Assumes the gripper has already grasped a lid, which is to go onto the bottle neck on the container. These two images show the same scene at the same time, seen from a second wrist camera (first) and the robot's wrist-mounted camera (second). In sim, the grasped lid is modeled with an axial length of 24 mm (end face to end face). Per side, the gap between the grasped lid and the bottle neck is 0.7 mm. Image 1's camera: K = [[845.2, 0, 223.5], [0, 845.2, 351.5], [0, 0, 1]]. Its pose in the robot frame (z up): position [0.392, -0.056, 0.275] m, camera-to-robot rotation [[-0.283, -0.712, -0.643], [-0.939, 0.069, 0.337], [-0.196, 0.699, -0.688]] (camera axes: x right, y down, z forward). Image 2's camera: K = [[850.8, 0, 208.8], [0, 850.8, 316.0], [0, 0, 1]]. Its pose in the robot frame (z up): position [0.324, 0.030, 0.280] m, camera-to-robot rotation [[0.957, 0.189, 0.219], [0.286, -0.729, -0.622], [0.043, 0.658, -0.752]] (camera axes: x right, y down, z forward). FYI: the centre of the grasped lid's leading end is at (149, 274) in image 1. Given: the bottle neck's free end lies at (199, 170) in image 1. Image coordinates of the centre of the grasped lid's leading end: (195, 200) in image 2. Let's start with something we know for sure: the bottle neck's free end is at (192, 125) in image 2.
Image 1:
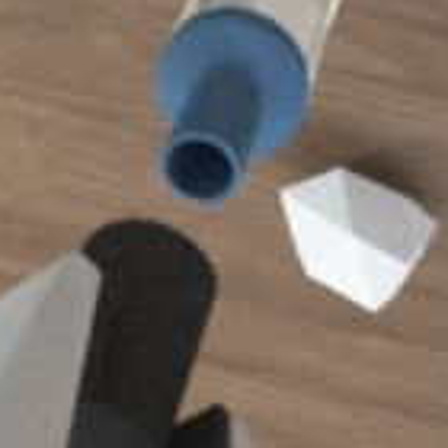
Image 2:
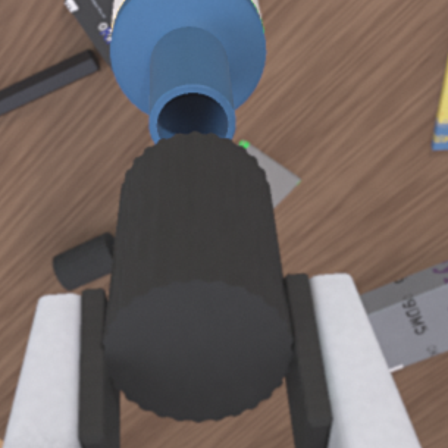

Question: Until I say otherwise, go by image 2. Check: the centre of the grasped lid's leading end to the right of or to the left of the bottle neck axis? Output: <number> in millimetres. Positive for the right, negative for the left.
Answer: -0.1
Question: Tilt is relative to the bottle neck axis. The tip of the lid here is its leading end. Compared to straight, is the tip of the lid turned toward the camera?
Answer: No
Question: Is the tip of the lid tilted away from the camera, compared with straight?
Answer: Yes
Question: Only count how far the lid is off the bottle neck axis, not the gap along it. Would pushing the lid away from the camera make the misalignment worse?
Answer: No
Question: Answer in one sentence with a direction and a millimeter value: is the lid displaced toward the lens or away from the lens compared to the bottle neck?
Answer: It is displaced 2.0 mm toward the lens.
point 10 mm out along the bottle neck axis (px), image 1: (181, 217)
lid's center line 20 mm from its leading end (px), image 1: (93, 411)
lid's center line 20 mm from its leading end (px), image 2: (197, 322)
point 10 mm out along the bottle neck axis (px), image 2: (195, 168)
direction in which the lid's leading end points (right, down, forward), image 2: [-0.02, -0.63, 0.77]
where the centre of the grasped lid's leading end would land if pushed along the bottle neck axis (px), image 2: (190, 111)
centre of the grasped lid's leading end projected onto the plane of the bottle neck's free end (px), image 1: (188, 177)
